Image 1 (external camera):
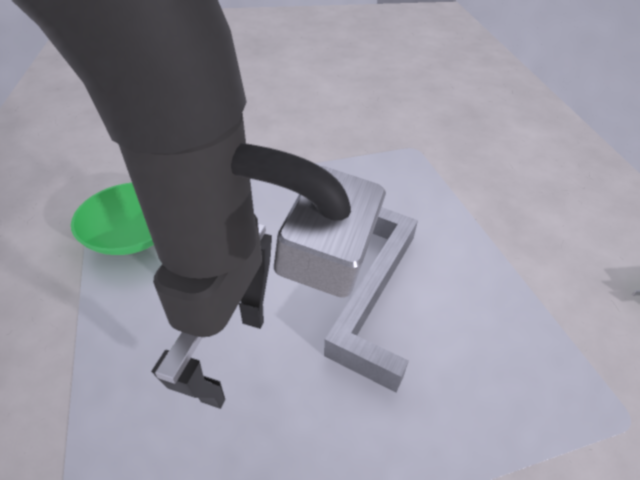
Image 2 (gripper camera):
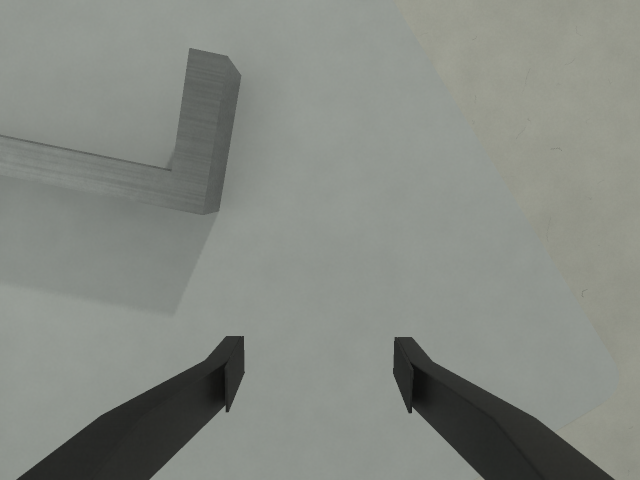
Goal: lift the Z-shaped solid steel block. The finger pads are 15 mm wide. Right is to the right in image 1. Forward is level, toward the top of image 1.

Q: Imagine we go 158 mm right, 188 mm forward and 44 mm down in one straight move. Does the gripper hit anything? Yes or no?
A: Yes
